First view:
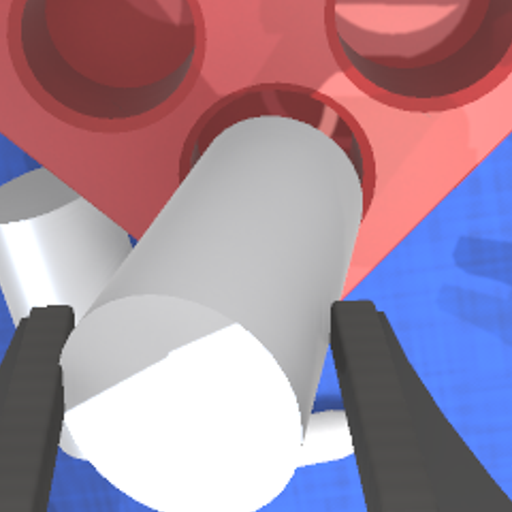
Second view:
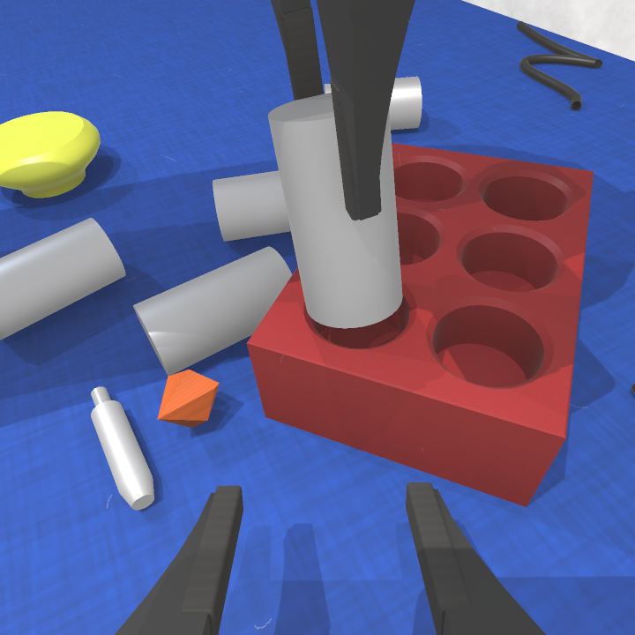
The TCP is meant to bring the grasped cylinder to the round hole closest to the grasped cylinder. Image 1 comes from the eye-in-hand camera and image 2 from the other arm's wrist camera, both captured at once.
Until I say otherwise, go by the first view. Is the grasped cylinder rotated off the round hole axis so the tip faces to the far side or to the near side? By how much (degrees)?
1 degree to the near side
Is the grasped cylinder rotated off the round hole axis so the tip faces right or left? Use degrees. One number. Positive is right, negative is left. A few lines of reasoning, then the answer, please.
Tip at (277, 195)
50 mm back along its center line: (192, 372)
If it were straight, that would be at (289, 374)
The difference has a component of 97.0 px left
At about 8.26 px/mm, that's 97.0 / 8.26 = 11.7 mm
Its tail end leans asin(11.7 / 50) = 14° that way, so its tip points right
Answer: 14
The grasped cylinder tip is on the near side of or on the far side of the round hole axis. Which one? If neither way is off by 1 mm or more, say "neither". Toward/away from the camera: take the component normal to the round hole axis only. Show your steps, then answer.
The first view: tip at (277, 195), round hole at (276, 176)
The second view: tip at (353, 300), round hole at (359, 306)
Let g be the gap along the axis, d the offset away from the first view's camera, and s the offset to the right in the first view
s ≈ 0.0 mm
In the first view it looks 3.3 mm out along the axis: 0.4 g + 0.92 d = 3.3
In the second view it looks 2.0 mm out along the axis: 0.7 g - 0.29 d - 0.65 s = 2.0
Solving: g = 3.7 mm, d = 2.0 mm
Answer: far side
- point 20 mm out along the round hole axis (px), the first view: (279, 228)
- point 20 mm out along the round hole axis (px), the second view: (359, 256)
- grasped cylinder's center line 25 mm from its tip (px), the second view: (343, 225)
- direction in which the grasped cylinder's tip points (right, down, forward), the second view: [0.15, 0.82, 0.55]
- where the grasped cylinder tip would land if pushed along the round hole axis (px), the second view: (353, 308)
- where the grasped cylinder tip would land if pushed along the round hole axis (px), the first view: (277, 186)
